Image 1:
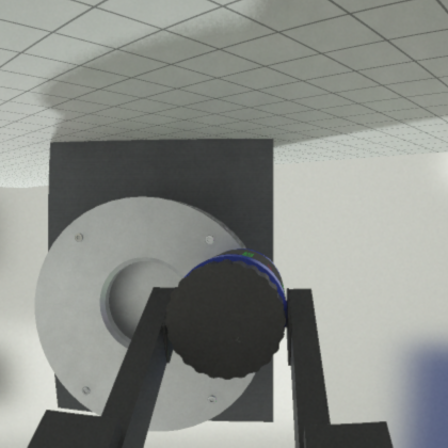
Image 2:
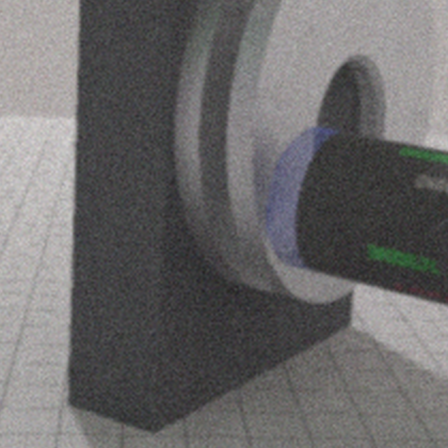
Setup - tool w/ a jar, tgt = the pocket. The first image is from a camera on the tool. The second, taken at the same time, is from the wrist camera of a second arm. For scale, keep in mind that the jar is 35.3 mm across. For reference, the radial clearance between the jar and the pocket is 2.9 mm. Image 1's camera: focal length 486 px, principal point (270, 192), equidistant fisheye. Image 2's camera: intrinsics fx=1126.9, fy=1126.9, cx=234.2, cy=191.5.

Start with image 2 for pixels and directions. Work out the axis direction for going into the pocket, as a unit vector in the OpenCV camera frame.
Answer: [-0.84, -0.17, 0.52]
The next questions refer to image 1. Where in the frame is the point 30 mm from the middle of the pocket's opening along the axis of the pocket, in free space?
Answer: (127, 320)
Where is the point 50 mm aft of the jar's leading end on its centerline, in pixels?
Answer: (231, 308)
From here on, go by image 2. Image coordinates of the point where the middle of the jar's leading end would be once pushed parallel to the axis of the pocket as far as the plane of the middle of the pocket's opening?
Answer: (270, 189)
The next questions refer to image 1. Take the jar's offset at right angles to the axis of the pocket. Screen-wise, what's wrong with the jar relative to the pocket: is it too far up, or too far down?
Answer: It's too far up on the screen.
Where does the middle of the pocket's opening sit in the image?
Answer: (146, 306)
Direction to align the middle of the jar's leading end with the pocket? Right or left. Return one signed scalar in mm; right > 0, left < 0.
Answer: -43.7
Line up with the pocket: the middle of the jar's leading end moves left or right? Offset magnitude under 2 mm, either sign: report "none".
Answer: Left
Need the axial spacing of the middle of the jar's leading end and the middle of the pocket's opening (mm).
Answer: 8.1 mm
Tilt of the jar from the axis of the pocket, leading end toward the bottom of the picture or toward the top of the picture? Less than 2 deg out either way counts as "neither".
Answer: neither
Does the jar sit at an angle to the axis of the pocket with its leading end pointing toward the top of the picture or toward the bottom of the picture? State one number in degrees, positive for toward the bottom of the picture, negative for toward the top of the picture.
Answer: 1
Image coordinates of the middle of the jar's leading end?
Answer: (241, 289)
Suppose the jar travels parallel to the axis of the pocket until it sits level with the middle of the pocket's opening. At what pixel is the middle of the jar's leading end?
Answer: (242, 287)
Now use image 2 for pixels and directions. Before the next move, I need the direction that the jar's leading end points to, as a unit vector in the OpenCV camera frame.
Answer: [-0.84, -0.19, 0.51]
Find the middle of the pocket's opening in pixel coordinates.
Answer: (351, 133)
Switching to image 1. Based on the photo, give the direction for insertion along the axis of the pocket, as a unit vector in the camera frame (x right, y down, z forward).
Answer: [0.00, 0.05, 1.00]
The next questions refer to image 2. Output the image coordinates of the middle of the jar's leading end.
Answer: (298, 195)
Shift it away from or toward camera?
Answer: Away
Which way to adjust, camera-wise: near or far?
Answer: Far.
